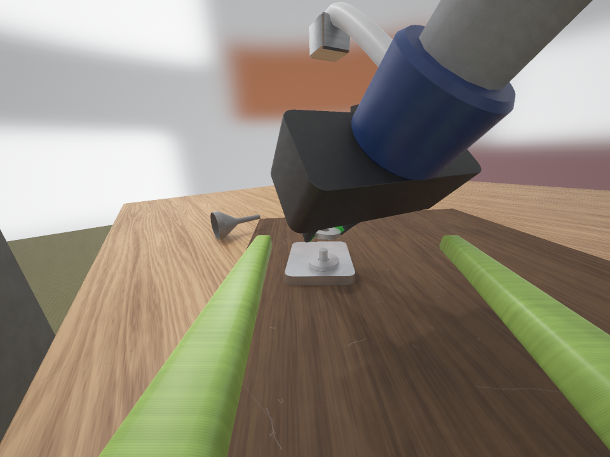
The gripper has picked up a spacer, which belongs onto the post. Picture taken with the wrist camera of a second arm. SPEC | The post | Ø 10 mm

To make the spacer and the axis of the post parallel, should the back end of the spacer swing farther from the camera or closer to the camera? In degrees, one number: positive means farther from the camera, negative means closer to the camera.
-3.6
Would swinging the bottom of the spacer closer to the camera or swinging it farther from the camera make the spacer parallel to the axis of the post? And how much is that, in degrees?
3.6 deg farther
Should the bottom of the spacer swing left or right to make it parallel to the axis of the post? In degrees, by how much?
6.5 deg right
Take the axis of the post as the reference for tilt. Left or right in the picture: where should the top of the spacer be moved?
Left
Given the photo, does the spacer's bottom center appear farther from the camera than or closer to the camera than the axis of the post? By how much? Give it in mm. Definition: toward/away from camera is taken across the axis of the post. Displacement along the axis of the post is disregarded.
Unclear from this view: probably between 11.0 mm closer and 1.0 mm farther. A closer look or another angle would help.
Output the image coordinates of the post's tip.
(323, 249)
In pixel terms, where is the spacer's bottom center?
(323, 234)
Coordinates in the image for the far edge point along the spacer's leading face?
(323, 230)
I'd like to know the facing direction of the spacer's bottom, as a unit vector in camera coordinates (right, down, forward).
[-0.08, 0.96, 0.27]
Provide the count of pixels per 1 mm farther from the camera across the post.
0.4
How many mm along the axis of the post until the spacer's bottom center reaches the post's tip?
19.0 mm
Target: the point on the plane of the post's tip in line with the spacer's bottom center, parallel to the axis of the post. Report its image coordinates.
(324, 250)
